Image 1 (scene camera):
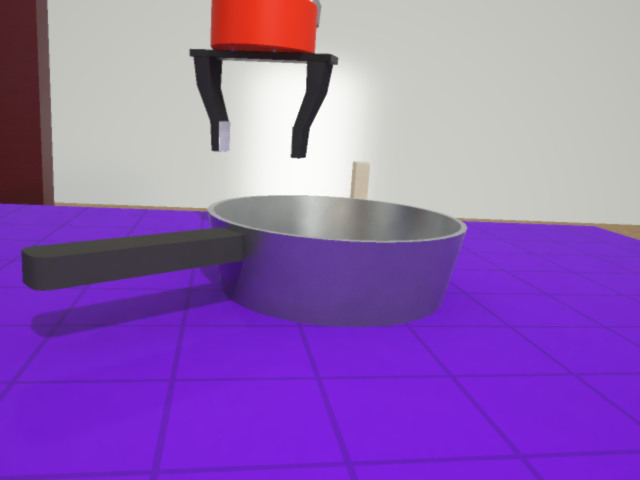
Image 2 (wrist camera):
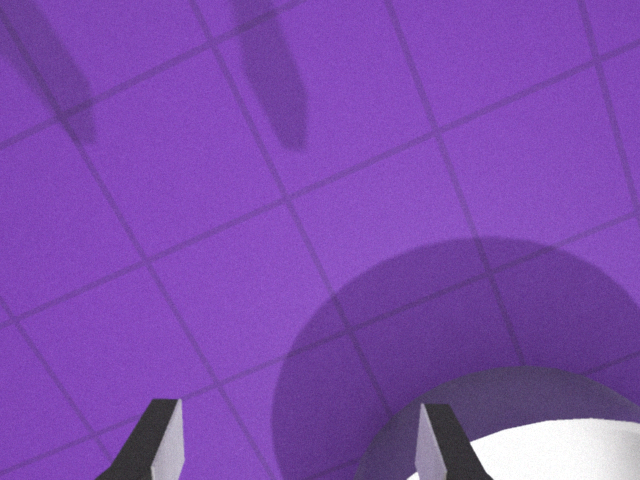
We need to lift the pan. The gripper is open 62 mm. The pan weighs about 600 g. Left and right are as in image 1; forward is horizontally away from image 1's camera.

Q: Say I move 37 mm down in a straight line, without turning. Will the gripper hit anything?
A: No
